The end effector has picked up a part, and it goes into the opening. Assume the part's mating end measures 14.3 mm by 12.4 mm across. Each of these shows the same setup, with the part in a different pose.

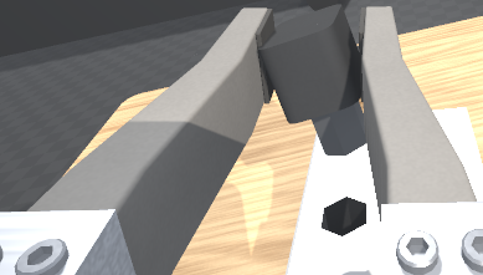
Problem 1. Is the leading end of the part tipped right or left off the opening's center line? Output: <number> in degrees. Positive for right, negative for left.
11
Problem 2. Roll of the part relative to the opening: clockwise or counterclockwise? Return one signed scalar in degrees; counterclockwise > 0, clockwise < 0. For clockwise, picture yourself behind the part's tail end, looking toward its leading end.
0
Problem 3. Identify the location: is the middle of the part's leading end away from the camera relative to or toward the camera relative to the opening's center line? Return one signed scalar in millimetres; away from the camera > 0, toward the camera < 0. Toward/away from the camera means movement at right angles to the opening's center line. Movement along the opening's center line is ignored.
-5.1
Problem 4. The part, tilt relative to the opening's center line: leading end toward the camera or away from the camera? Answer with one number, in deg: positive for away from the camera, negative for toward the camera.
-10
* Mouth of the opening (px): (344, 215)

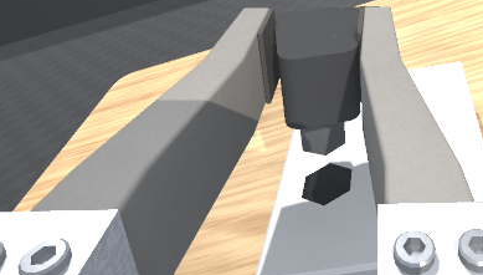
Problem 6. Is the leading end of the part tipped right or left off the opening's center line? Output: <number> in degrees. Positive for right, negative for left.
-10
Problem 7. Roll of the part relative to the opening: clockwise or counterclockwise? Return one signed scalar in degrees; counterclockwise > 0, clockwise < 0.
14
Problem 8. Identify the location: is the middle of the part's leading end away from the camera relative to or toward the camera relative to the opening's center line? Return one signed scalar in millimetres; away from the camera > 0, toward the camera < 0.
8.0
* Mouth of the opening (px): (327, 183)

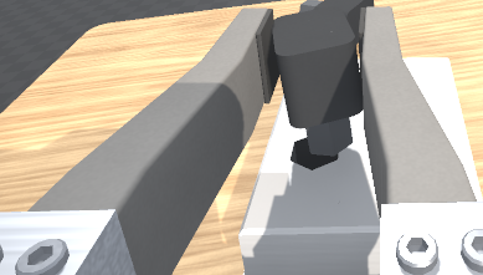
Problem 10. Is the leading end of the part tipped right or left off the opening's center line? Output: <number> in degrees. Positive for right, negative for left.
4
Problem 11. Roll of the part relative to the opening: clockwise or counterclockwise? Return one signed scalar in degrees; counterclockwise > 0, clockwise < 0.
15
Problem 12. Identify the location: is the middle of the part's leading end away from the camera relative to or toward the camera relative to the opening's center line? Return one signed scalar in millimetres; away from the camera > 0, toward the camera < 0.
-1.8
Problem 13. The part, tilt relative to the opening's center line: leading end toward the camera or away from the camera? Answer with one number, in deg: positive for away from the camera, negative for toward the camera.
-4
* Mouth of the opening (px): (315, 150)

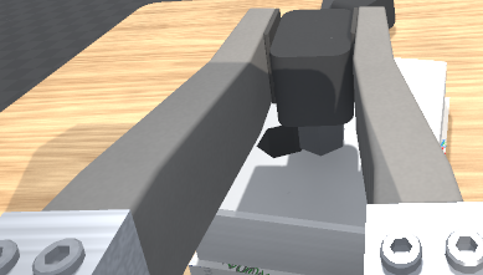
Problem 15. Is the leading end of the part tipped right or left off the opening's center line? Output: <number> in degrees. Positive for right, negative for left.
0
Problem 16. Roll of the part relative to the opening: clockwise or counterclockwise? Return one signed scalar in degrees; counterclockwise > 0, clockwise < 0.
12
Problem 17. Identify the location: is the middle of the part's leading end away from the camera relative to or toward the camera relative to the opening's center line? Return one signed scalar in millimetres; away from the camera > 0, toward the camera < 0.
-5.4
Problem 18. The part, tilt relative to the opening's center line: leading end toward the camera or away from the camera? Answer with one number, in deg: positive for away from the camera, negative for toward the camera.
0
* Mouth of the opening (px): (283, 139)

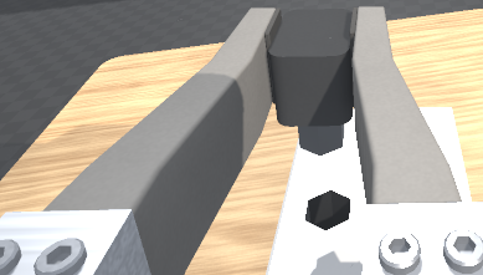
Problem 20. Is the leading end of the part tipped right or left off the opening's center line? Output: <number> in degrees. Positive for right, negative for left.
0
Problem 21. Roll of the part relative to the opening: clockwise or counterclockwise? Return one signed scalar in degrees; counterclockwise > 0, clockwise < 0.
0
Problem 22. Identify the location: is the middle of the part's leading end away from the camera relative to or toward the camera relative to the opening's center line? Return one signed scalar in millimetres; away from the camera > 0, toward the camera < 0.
0.0
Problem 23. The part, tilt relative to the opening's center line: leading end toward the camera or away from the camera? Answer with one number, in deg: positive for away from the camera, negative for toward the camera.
0
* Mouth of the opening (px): (328, 209)
